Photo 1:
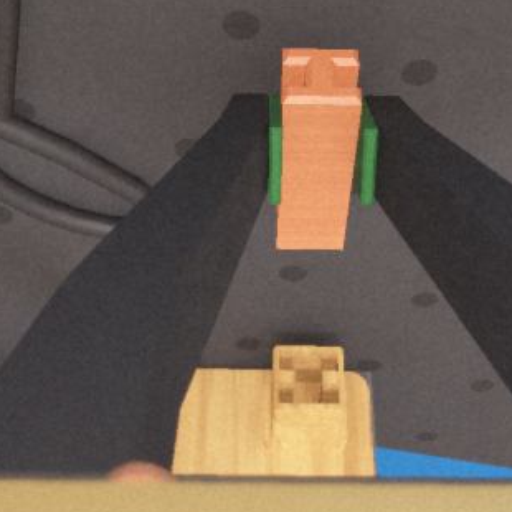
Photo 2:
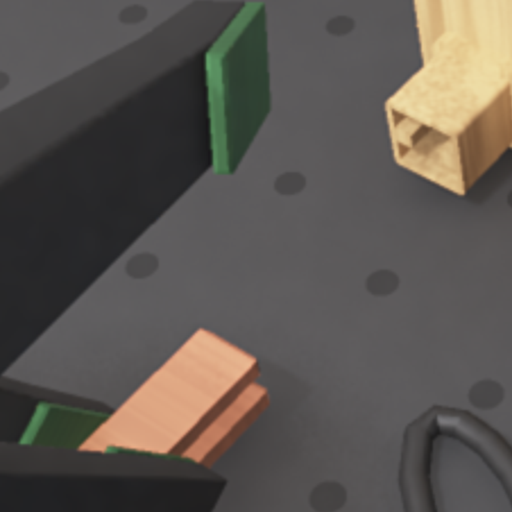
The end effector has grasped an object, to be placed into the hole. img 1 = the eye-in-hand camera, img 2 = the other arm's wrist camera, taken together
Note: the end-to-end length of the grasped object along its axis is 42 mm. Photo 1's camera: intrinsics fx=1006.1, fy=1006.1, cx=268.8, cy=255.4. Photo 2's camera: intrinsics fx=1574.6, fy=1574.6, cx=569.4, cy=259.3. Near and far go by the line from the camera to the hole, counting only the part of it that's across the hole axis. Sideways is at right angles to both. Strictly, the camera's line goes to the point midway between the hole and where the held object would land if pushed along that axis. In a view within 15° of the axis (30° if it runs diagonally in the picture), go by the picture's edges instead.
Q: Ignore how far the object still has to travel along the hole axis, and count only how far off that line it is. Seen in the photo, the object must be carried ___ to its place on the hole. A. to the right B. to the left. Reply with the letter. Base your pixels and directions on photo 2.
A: B
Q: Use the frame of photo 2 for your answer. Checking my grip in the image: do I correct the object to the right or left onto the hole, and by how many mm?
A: Left, 3.5 mm
